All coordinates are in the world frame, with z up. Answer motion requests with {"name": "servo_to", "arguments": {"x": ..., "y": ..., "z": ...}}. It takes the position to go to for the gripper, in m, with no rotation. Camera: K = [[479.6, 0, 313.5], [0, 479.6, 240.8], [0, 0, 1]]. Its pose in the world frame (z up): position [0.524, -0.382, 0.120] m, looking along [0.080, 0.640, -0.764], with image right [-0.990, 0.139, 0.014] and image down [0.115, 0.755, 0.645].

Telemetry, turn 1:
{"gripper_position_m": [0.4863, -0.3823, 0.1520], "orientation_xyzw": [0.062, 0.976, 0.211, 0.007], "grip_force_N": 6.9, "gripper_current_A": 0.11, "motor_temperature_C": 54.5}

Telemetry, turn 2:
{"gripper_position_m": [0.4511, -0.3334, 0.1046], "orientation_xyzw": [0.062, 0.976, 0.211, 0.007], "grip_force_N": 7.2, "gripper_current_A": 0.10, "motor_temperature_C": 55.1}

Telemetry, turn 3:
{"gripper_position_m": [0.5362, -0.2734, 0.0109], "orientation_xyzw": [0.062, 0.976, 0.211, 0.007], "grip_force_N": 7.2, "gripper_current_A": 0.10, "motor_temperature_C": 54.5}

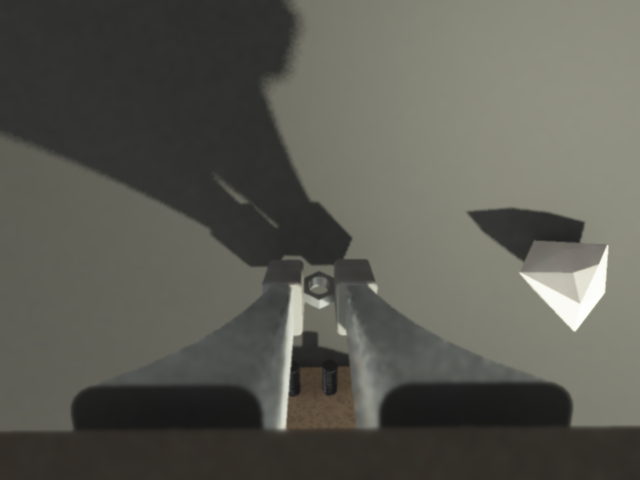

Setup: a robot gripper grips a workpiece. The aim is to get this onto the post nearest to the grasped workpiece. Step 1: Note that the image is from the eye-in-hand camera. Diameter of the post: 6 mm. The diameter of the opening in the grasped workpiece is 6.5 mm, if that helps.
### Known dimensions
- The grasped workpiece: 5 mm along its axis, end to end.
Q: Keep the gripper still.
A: {"name": "servo_to", "arguments": {"x": 0.5362, "y": -0.2734, "z": 0.0109}}
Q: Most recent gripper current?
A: 0.10 A
